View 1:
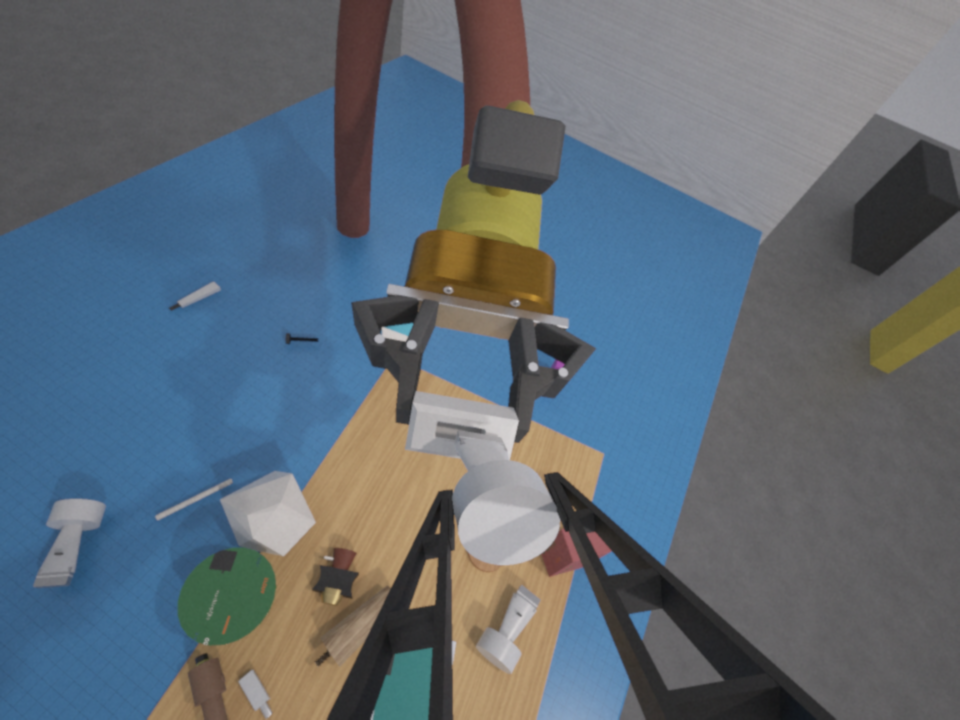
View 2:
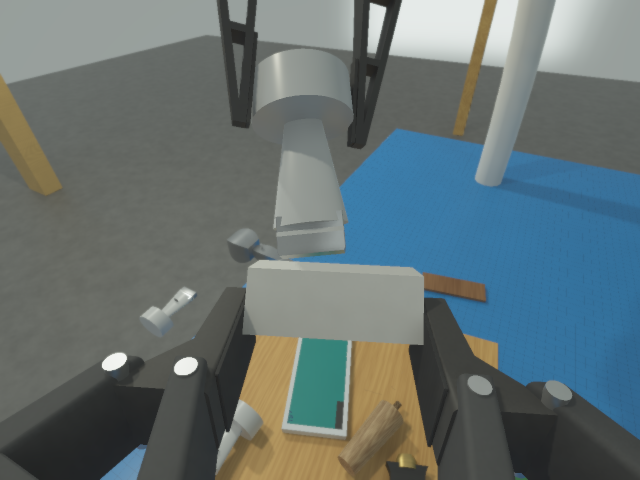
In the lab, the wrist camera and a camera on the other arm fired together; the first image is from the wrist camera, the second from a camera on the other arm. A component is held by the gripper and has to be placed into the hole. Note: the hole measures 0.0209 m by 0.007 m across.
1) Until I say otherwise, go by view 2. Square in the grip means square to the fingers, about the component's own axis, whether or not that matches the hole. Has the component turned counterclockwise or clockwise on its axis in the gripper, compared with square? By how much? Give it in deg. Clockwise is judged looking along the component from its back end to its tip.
23° clockwise
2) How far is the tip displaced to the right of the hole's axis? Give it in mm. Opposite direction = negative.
-8.1
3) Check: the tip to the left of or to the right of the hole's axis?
Left
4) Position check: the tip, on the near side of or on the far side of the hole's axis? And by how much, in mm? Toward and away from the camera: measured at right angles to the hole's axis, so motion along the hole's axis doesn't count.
0.3 mm to the far side
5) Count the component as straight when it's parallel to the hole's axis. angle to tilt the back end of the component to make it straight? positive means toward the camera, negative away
+4°
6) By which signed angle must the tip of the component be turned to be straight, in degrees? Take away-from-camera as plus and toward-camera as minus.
+4°
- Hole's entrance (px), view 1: (459, 433)
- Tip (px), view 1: (477, 439)
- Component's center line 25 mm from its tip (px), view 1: (489, 469)
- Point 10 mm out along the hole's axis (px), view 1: (459, 442)
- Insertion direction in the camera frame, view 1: [-0.05, -0.22, 0.97]
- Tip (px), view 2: (312, 254)
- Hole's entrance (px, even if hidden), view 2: (339, 266)
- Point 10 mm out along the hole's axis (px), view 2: (340, 232)
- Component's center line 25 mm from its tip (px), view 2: (306, 176)
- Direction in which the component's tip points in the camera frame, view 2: [0.08, 0.97, -0.23]
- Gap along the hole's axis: 3.0 mm
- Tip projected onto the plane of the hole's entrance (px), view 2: (312, 264)
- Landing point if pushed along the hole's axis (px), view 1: (477, 437)
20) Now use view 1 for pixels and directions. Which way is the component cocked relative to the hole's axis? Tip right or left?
Left
